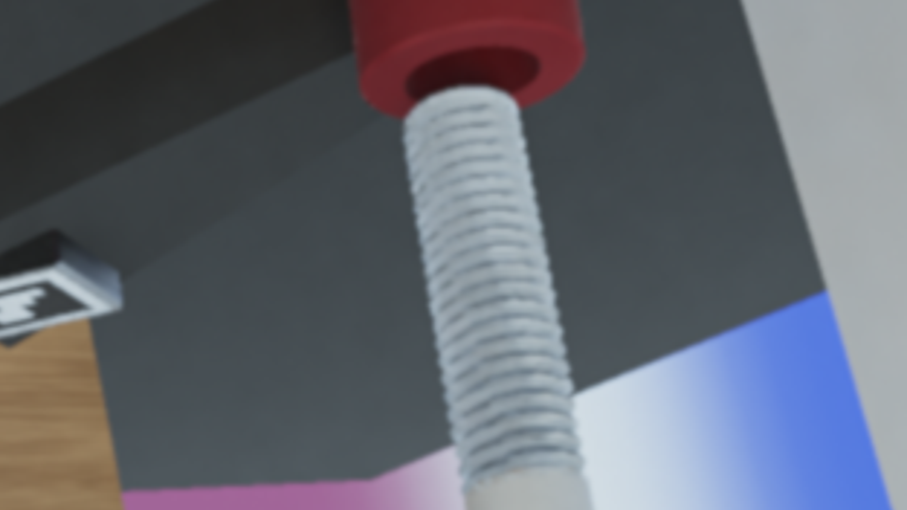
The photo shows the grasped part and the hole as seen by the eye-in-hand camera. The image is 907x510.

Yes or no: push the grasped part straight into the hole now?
No. Tilt the grasped part's back end 2 degrees to the left and 10 degrees away from the viewer, pivoting on its leading end. Shift the grasped part 2 mm to the right and 2 mm toward the viewer. Then guide it straight in.
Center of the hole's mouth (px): [472, 77]
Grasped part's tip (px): [459, 118]
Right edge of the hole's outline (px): [541, 66]
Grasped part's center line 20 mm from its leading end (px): [497, 329]
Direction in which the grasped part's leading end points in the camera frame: [-0.11, -0.92, 0.37]
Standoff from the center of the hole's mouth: 3 mm
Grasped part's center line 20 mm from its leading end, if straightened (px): [489, 345]
